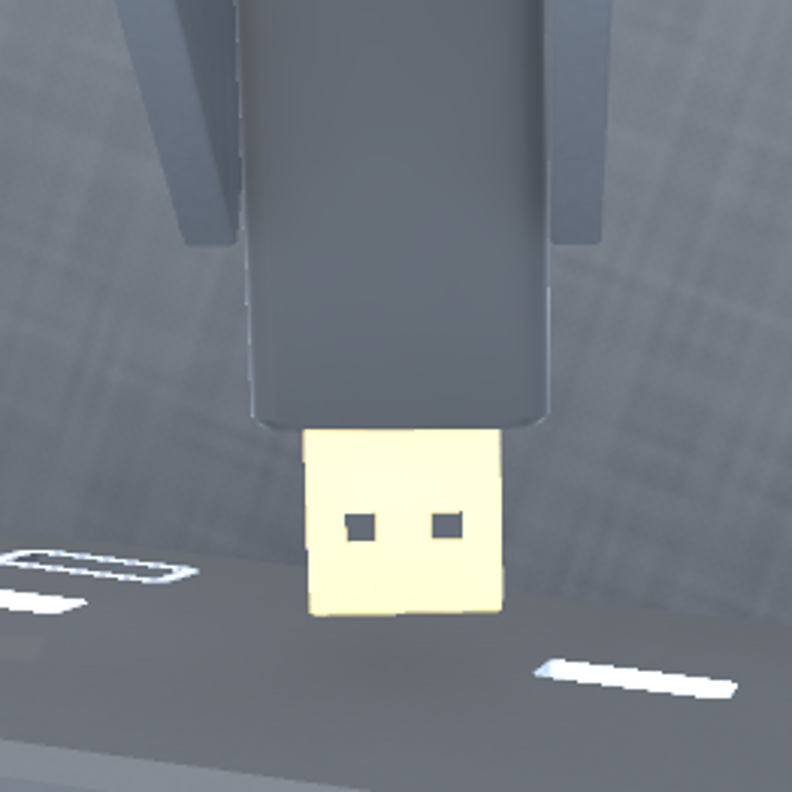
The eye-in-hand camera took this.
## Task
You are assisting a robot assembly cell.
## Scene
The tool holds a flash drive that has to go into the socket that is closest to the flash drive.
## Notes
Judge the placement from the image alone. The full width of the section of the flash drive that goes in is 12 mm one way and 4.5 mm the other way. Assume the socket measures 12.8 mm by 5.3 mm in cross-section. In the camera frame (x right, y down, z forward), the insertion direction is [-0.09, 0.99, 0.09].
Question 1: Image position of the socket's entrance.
(636, 679)
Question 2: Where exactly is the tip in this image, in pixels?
(408, 605)
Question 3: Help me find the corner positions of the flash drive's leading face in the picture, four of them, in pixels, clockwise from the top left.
(317, 598), (503, 594), (502, 613), (309, 617)
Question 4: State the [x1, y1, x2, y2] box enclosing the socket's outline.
[530, 659, 739, 700]
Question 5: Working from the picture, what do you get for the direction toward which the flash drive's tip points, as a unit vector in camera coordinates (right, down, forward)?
[0.00, 0.98, 0.17]
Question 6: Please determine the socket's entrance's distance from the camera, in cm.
12.1 cm
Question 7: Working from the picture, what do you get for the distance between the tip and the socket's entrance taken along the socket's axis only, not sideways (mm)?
3.6 mm
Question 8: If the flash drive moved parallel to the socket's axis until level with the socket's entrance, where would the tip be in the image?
(404, 660)
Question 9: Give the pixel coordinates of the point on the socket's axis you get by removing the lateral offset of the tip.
(641, 624)
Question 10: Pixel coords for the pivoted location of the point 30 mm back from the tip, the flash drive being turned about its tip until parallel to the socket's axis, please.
(445, 134)
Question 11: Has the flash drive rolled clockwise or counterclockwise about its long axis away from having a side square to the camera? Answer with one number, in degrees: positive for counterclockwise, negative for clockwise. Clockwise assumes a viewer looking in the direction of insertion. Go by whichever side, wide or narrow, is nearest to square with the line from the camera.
-4
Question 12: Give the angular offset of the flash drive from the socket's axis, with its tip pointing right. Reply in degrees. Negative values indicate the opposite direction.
5
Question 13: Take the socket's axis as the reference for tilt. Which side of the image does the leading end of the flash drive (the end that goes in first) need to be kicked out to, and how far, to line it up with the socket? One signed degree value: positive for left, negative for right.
5°
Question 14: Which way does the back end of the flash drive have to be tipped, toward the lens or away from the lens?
Away from the lens
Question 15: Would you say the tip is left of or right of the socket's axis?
left
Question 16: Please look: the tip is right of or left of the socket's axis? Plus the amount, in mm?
left, 15.0 mm
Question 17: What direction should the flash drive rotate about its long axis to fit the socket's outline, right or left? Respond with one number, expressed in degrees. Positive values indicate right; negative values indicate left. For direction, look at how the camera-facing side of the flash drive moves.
-15
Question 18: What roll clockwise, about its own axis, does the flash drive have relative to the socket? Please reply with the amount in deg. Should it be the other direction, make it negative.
-15
